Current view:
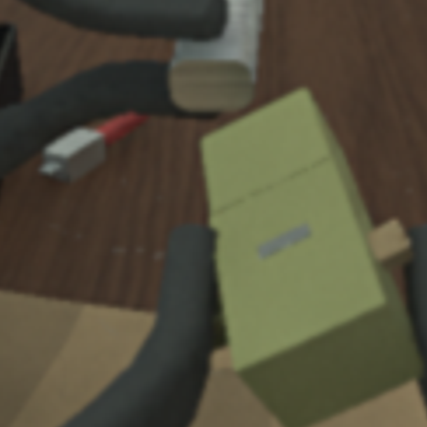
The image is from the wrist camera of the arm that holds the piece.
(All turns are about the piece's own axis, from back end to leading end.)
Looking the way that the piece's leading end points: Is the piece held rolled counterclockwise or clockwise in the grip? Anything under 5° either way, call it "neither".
counterclockwise
